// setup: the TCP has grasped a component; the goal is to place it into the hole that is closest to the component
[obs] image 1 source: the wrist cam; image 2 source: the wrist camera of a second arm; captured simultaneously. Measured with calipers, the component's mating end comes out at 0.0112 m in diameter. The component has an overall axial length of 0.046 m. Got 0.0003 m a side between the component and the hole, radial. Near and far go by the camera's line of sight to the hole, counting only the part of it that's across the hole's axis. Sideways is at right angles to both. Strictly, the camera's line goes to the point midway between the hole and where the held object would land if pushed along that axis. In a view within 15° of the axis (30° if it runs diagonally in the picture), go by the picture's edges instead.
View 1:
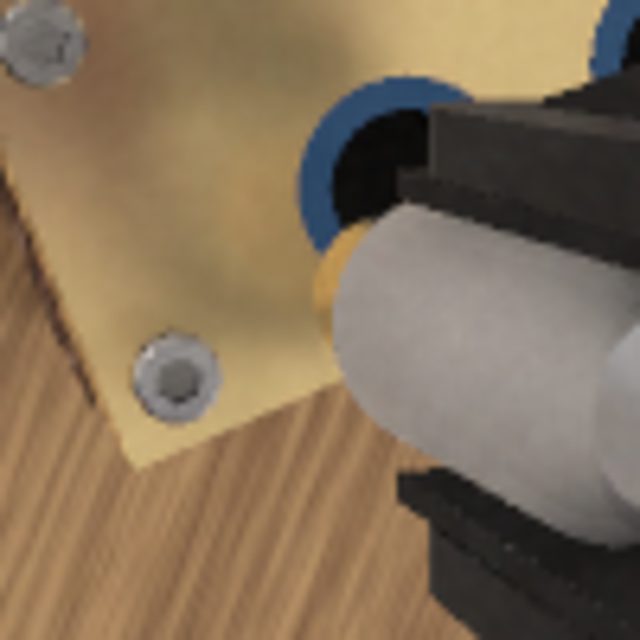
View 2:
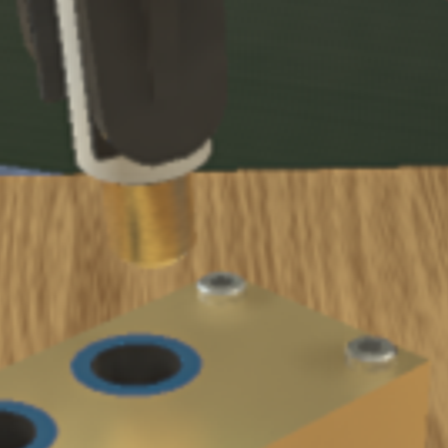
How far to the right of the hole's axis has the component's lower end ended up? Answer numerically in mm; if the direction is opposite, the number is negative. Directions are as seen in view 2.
2.7
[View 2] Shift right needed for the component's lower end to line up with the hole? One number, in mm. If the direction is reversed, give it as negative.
-2.7
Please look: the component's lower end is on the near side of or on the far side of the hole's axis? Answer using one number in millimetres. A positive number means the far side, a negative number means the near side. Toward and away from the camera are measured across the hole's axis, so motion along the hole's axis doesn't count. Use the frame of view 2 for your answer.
7.1
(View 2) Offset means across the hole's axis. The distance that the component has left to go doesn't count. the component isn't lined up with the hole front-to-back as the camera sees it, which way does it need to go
forward, toward the camera
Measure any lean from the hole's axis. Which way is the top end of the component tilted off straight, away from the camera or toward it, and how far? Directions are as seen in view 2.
Toward the camera, 4.1 degrees
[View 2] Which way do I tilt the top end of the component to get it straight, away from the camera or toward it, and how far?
Away from the camera, 4.1 degrees
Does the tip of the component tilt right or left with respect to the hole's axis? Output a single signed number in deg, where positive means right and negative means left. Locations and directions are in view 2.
3.6
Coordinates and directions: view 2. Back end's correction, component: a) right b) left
a
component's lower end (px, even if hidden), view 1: (382, 291)
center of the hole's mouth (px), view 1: (407, 186)
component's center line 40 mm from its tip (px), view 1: (636, 392)
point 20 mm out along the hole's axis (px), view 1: (485, 226)
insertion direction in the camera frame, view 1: [-0.16, -0.03, 0.99]
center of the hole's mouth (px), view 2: (136, 364)
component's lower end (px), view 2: (154, 252)
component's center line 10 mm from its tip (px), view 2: (146, 181)
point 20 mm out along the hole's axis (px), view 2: (131, 219)
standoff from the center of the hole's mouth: 12.2 mm
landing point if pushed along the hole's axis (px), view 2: (156, 338)
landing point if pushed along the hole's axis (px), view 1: (341, 262)
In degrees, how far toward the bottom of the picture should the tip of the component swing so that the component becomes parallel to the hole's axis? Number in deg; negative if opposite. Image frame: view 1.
-4.7
